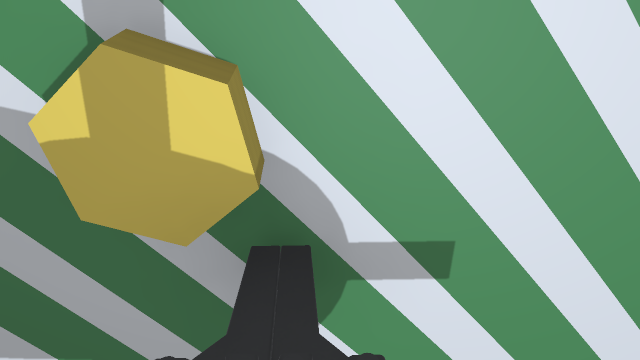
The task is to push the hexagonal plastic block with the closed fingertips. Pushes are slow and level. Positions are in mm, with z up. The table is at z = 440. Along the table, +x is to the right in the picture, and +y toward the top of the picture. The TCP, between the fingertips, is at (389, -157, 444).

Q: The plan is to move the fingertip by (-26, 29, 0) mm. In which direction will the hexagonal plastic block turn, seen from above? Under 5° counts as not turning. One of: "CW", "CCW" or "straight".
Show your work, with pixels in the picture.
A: The push goes from (282, 274) to (181, 192).
In the picture, it goes mostly left.
The center of mass is at (158, 143). Projected to the push's height, it's at (161, 138).
The push's line passes below the center of mass.
Pushing left, below the center of mass, turns it clockwise.
Answer: CW

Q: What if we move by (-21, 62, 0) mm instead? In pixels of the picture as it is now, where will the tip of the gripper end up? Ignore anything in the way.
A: (181, 68)
